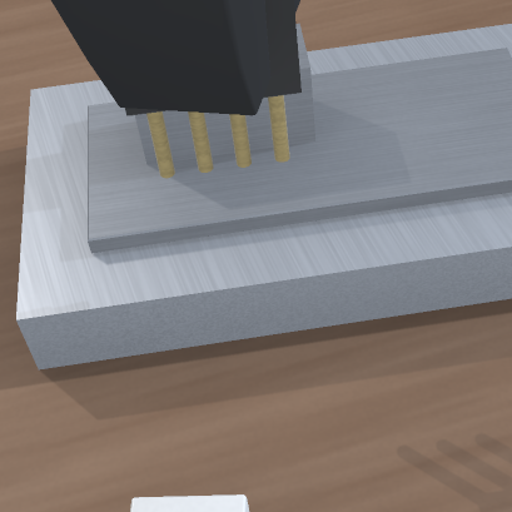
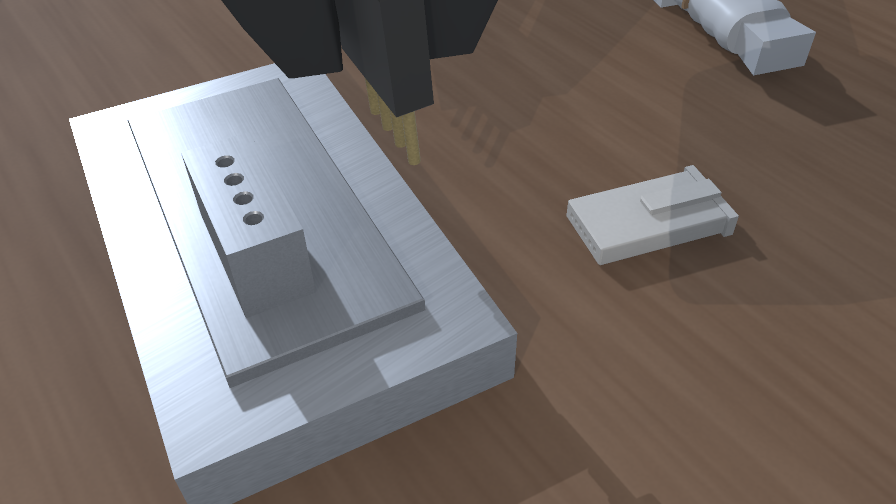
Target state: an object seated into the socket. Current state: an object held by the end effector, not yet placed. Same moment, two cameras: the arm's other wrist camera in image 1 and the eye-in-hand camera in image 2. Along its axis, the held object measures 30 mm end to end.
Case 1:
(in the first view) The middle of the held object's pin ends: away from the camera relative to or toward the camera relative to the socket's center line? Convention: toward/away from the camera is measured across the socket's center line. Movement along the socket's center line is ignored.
toward

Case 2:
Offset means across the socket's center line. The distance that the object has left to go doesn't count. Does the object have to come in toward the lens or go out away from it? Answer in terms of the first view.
out
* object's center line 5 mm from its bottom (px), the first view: [220, 134]
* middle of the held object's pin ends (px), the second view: [394, 135]
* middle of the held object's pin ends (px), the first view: [225, 165]
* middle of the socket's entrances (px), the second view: [238, 188]
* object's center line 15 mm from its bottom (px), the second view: [382, 56]
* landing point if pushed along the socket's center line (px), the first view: [226, 173]
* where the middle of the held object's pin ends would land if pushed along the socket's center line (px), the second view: [395, 142]
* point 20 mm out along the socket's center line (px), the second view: [208, 78]

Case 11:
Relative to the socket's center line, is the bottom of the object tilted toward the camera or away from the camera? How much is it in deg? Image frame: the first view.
3.4 degrees toward

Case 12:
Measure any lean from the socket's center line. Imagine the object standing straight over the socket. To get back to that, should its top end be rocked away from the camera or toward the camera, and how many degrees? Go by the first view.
Toward the camera, 3.4 degrees.
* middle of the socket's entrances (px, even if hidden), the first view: [217, 56]
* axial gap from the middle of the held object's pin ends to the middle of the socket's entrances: 1.5 mm
